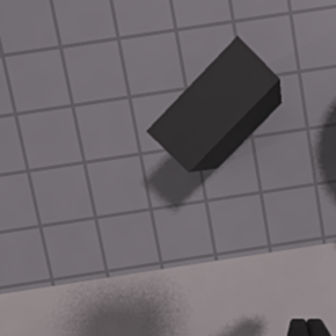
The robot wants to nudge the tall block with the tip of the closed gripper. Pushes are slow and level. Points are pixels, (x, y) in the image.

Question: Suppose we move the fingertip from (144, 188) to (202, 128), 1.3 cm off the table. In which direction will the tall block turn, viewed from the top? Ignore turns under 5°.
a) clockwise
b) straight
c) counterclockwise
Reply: a
